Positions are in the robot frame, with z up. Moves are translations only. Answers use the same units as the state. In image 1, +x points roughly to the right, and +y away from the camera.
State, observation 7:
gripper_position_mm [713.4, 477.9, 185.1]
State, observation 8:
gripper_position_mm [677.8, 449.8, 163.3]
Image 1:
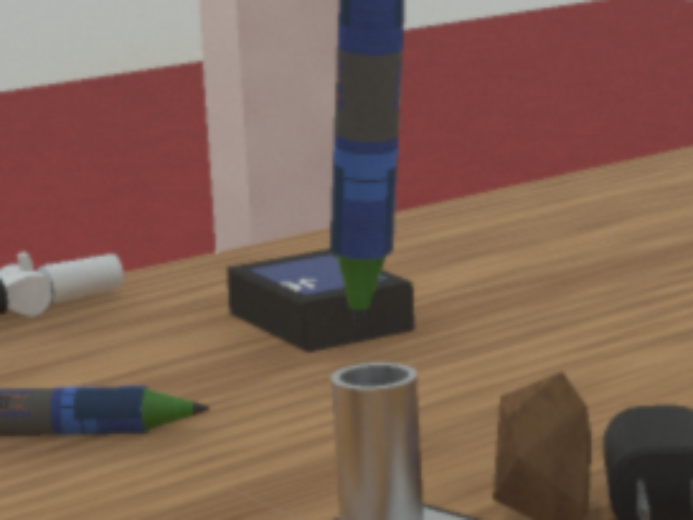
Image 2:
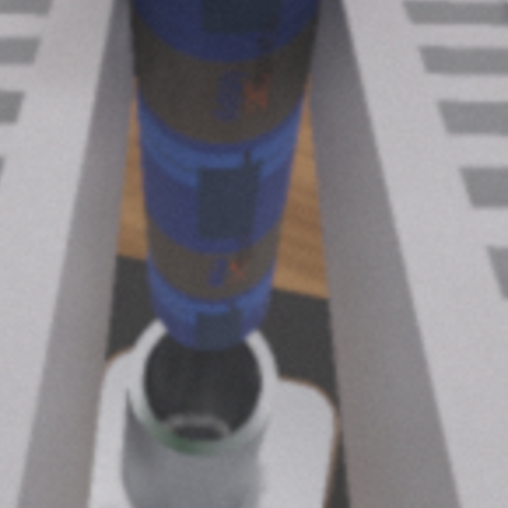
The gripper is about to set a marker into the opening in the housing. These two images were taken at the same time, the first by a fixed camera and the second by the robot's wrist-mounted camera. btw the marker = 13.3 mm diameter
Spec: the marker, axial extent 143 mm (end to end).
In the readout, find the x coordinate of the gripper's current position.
677.8
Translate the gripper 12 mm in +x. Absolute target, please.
[689.8, 449.8, 163.3]
